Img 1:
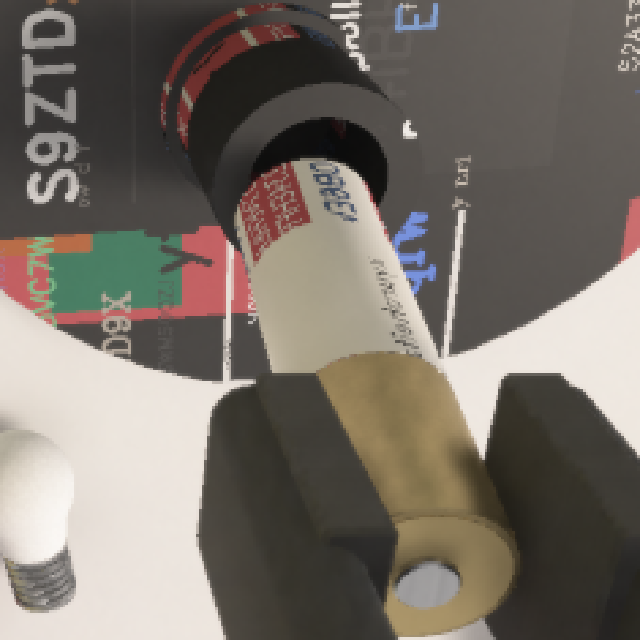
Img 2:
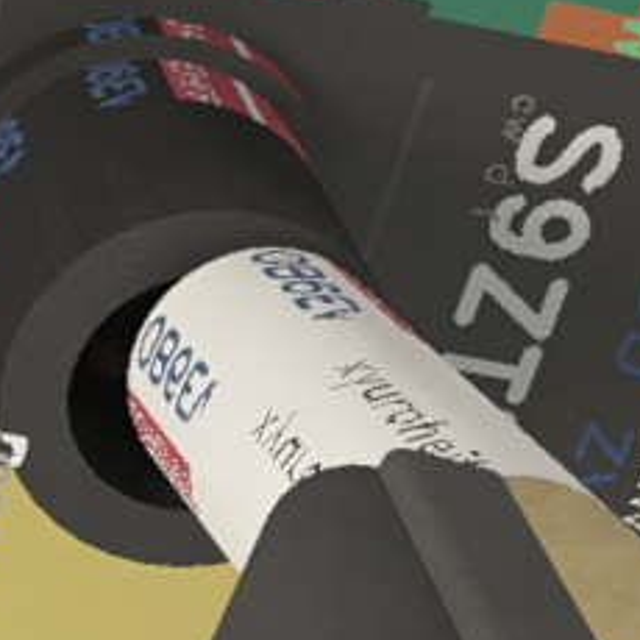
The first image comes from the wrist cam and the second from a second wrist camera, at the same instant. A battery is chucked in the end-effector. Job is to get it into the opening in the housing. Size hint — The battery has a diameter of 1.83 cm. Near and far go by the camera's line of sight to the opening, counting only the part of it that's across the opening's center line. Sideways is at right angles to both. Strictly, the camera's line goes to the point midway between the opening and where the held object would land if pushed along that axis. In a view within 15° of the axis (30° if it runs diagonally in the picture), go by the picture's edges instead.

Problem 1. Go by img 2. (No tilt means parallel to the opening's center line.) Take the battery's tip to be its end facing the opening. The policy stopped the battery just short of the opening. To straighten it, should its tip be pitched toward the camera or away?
Its tip should be pitched toward the camera.
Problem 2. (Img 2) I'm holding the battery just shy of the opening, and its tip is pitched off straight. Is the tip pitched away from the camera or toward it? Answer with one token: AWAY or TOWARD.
AWAY
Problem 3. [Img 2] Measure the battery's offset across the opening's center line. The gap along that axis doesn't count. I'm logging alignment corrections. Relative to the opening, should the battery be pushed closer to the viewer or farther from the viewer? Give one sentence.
It should be pushed farther from the viewer.
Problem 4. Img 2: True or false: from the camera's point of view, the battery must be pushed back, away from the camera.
True
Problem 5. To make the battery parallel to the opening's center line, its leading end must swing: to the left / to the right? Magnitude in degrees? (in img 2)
8° right
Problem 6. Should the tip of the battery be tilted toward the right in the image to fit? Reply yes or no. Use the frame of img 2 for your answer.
yes
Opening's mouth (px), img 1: [317, 183]
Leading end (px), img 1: [303, 215]
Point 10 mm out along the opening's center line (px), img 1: [338, 213]
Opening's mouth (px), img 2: [201, 394]
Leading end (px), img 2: [256, 372]
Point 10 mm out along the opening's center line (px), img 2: [230, 465]
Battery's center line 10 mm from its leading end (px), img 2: [304, 424]
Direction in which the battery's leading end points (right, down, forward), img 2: [-0.09, -0.32, 0.94]
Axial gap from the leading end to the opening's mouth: 2.4 mm
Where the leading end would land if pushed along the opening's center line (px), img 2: [249, 356]
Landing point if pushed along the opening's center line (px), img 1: [298, 208]
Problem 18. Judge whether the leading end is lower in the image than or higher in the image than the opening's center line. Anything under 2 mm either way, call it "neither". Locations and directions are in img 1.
Lower
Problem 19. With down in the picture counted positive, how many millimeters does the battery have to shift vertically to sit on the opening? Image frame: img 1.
-3.8 mm
